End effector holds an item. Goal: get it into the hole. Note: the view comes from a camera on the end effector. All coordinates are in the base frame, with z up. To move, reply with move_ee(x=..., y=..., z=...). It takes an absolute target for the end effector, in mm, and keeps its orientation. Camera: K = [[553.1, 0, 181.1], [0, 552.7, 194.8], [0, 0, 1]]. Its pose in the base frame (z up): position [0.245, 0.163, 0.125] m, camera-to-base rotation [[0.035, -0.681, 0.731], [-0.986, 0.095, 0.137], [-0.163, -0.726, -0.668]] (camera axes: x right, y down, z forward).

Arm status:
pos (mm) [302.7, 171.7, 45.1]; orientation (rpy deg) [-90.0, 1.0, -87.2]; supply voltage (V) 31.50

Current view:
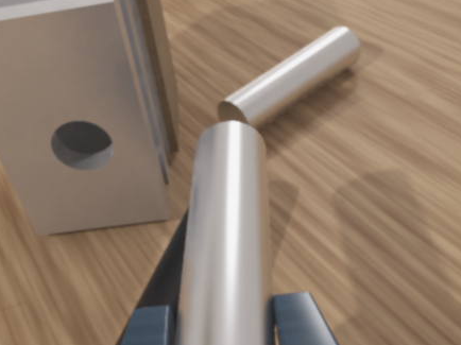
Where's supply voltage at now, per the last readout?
31.50 V
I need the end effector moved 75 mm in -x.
move_ee(x=227.7, y=171.7, z=45.1)
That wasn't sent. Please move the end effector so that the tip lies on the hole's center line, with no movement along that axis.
move_ee(x=300.7, y=212.8, z=37.7)
